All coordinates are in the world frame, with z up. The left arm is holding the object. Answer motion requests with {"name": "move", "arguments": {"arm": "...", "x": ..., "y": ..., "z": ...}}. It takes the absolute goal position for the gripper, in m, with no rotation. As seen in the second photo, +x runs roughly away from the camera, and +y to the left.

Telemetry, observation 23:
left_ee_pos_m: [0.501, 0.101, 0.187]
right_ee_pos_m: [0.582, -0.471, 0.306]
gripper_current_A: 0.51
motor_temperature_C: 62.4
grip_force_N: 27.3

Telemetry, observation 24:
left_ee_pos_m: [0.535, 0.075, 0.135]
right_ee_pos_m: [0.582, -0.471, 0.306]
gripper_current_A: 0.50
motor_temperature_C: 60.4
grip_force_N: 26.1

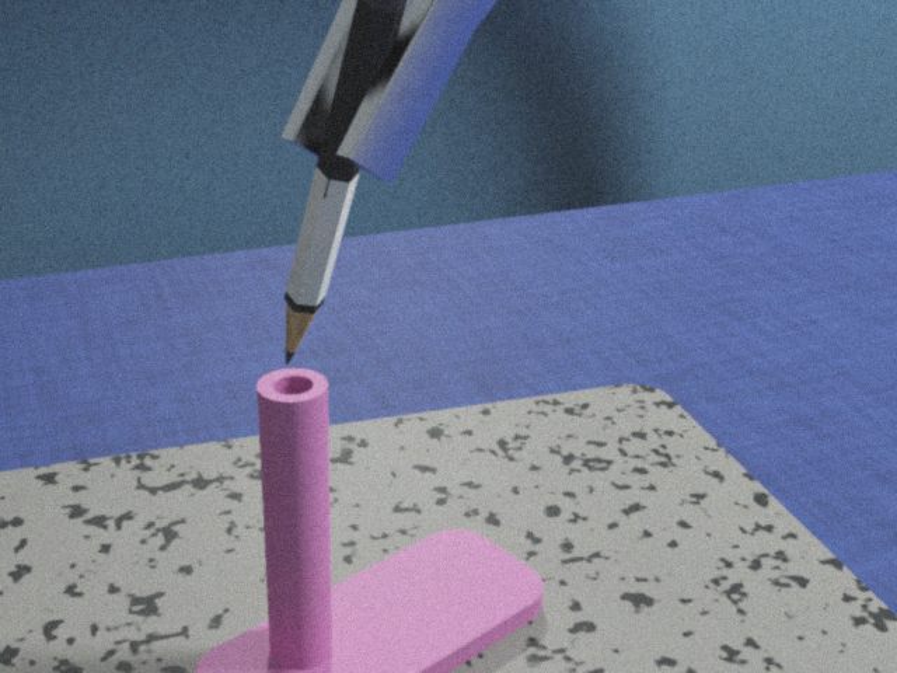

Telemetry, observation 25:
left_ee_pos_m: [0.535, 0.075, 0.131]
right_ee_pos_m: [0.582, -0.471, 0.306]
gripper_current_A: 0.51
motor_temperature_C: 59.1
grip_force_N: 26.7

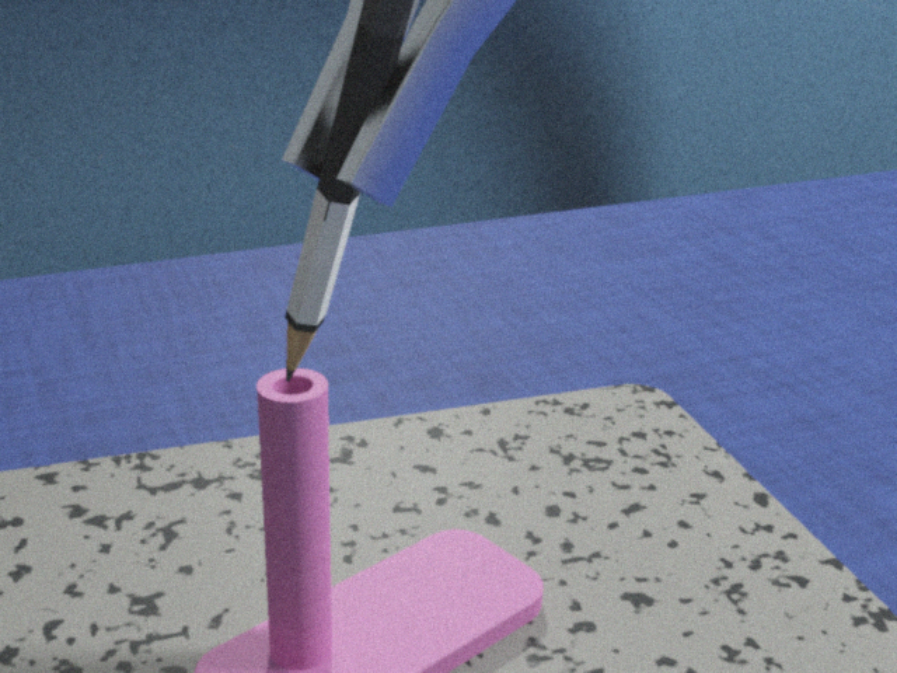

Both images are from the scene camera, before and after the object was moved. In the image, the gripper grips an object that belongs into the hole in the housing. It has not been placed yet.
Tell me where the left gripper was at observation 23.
[0.501, 0.101, 0.187]
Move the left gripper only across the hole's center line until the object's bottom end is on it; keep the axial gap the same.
{"name": "move", "arguments": {"arm": "left", "x": 0.541, "y": 0.075, "z": 0.131}}
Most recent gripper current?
0.51 A
